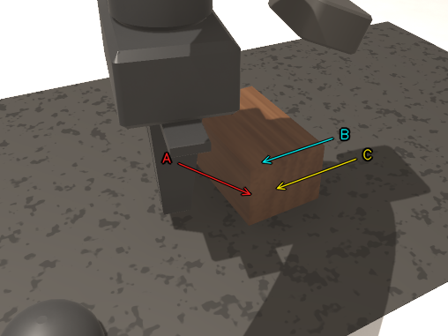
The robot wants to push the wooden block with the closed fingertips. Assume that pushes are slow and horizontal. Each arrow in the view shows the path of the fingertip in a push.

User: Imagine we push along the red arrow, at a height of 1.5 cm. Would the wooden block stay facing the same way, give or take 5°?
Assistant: No
